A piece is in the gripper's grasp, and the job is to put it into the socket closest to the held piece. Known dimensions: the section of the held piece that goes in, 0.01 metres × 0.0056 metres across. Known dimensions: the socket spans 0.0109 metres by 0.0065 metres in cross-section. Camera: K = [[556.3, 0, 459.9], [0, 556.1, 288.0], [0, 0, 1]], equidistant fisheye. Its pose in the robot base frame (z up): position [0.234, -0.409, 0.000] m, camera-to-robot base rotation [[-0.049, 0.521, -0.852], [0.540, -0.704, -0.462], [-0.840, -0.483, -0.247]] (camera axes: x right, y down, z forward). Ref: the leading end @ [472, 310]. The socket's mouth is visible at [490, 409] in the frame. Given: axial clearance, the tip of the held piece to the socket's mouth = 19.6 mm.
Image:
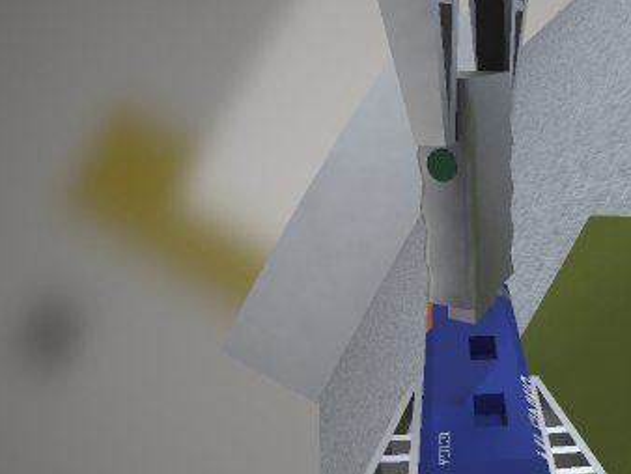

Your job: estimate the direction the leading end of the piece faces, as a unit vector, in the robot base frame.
[0.10, -0.81, -0.57]

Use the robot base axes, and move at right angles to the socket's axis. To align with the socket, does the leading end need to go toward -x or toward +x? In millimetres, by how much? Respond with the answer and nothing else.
+x, 6.2 mm

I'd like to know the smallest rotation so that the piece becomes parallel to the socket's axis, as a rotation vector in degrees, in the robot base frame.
[0, 0, 0]

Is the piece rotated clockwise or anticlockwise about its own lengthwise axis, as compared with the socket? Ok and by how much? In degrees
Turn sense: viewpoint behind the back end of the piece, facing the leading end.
Clockwise, 27 deg

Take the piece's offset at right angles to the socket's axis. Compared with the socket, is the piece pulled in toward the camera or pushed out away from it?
Pushed out

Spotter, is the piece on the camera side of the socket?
No

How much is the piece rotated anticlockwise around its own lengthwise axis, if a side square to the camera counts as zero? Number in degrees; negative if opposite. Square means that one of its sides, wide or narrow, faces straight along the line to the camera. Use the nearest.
-25

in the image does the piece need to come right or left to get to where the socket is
right

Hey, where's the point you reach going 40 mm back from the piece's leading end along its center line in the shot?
[466, 101]

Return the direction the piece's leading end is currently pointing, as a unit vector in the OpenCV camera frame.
[0.04, 0.90, 0.43]

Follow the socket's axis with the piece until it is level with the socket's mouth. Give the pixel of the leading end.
[475, 391]

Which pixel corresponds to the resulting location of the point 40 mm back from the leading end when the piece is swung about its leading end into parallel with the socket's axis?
[466, 101]

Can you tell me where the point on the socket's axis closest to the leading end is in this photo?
[489, 326]
